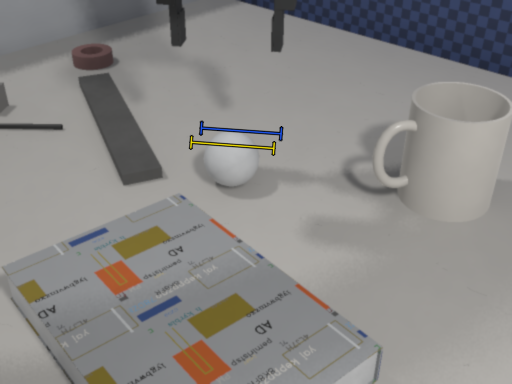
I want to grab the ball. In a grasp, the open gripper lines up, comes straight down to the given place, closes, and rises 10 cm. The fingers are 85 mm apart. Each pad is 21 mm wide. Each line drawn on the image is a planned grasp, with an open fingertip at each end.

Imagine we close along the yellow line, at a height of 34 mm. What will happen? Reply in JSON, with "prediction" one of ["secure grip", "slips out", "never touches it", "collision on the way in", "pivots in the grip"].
{"prediction": "secure grip"}
